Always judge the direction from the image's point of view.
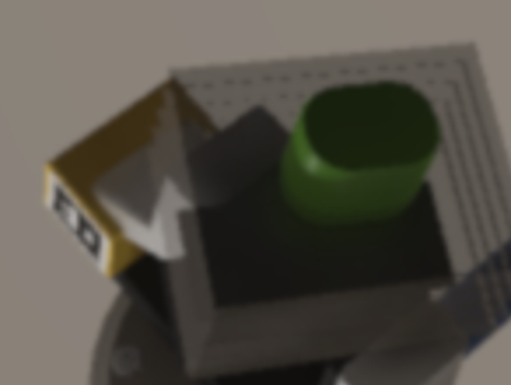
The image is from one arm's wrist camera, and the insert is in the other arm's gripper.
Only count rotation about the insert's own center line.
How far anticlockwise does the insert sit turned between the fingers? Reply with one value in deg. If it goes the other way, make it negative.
-29
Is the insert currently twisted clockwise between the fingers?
Yes
